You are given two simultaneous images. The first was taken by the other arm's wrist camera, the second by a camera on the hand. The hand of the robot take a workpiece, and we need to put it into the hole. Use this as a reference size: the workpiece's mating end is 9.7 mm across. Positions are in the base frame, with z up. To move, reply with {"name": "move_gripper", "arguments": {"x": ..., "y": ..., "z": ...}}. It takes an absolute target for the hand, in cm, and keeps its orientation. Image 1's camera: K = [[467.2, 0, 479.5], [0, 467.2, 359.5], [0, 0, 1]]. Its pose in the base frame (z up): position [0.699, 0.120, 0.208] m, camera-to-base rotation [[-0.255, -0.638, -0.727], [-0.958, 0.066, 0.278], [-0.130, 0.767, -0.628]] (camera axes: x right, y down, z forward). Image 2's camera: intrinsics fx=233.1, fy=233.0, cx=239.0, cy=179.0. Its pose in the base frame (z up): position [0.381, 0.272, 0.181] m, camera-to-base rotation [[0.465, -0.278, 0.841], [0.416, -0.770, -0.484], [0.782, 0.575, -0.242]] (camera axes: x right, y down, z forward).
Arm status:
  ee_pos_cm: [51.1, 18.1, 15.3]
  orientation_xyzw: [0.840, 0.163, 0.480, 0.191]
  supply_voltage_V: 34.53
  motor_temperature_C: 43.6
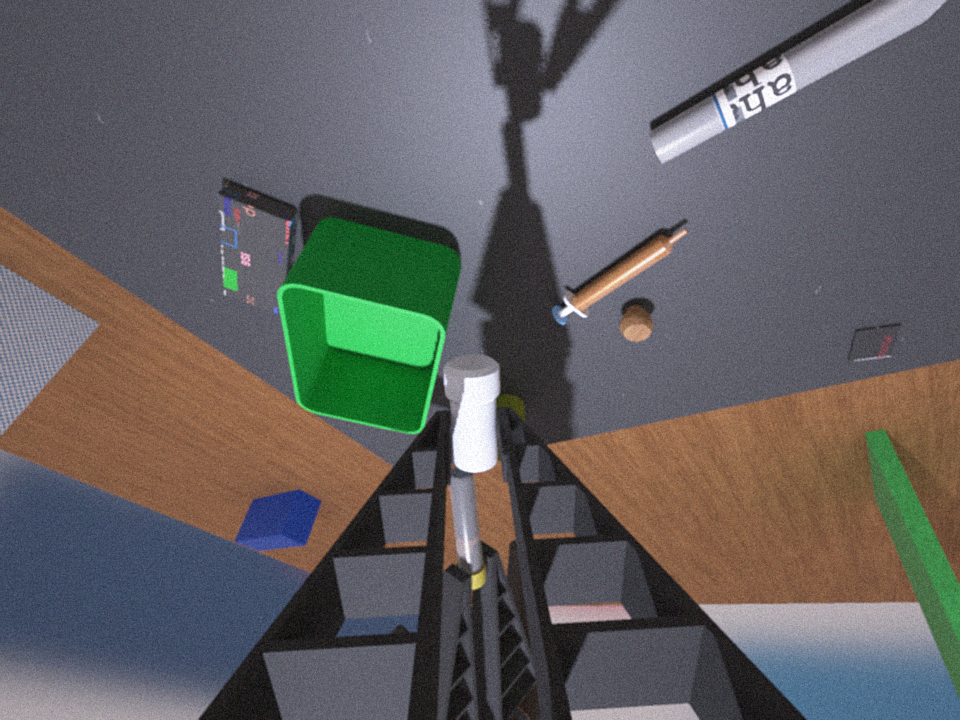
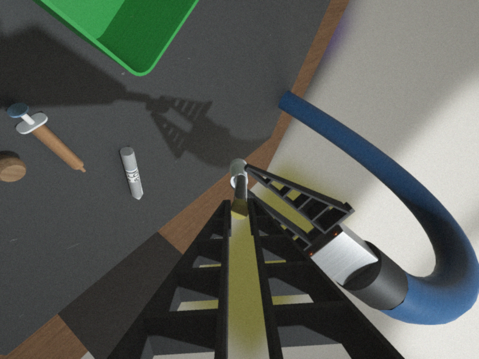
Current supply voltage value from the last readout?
34.53 V

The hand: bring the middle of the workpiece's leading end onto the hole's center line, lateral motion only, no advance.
{"name": "move_gripper", "arguments": {"x": 51.1, "y": 17.5, "z": 15.4}}
